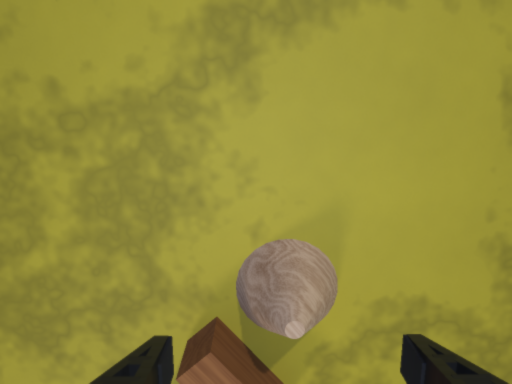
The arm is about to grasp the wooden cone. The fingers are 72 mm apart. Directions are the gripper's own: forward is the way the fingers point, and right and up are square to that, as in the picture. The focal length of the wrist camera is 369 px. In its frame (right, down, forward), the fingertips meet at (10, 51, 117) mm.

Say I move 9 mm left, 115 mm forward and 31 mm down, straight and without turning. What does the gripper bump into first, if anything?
The wooden cone
